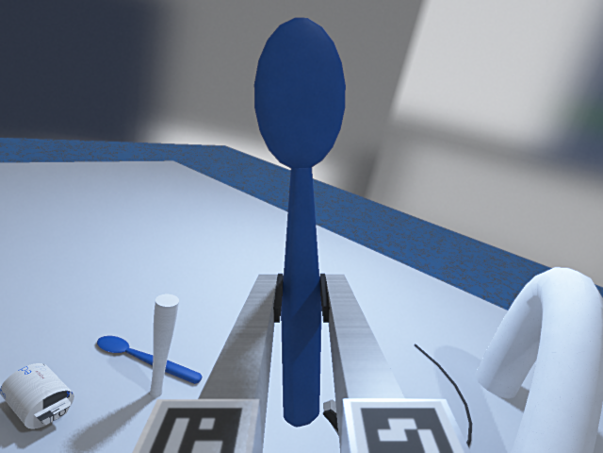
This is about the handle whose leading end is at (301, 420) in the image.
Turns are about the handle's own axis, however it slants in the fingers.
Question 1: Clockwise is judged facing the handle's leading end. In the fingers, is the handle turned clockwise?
yes

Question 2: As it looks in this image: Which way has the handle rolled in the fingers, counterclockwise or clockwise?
counterclockwise

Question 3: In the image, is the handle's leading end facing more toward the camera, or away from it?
away
